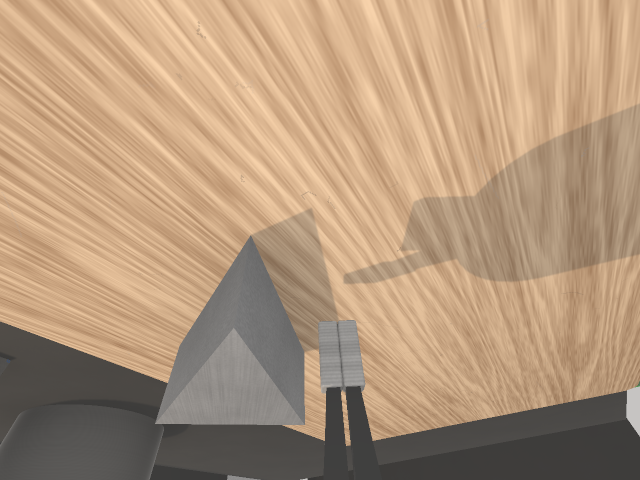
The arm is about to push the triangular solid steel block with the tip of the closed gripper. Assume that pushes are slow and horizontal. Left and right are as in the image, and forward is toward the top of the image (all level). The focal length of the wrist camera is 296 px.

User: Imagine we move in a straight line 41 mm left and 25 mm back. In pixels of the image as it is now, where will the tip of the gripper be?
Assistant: (249, 355)

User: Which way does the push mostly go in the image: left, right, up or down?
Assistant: left

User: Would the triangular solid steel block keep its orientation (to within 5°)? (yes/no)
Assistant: yes
